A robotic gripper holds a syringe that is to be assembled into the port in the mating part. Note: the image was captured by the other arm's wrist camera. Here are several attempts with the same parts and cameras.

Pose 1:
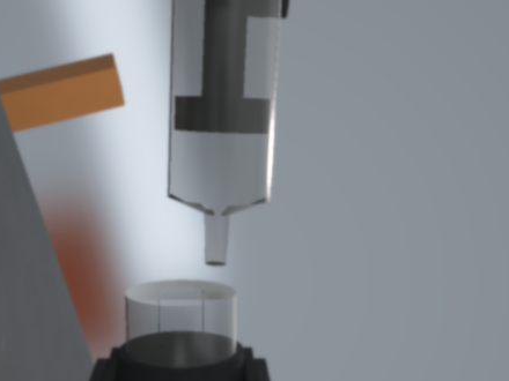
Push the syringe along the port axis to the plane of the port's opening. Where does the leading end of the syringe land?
[215, 278]

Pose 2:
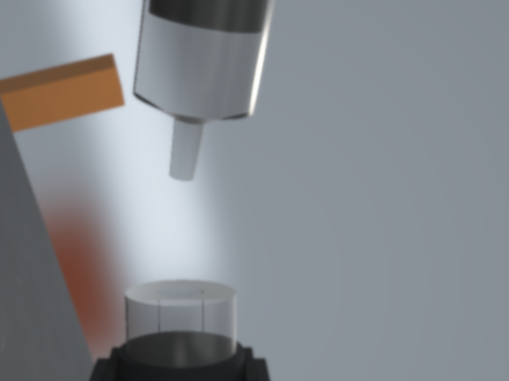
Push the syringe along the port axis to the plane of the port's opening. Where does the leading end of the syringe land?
[182, 297]
